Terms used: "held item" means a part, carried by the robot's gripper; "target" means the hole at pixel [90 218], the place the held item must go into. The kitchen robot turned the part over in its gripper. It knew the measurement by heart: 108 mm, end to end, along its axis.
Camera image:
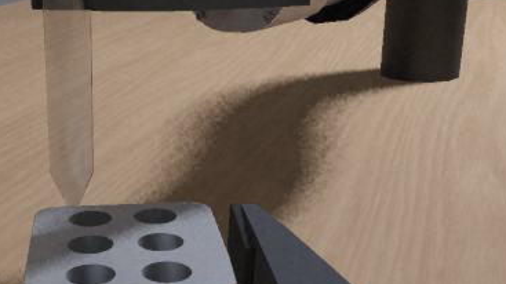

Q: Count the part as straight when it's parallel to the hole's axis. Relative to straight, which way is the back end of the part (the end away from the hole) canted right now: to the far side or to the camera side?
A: Camera side
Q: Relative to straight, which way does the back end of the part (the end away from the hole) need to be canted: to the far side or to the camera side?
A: Far side
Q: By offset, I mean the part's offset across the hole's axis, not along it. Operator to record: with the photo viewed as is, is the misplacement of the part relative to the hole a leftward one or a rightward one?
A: Leftward
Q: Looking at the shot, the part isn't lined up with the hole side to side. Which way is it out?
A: Left
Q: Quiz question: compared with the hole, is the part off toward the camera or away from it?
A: Toward it
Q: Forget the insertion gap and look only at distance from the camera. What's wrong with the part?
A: Too close to the camera.
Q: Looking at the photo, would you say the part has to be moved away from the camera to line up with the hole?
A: Yes
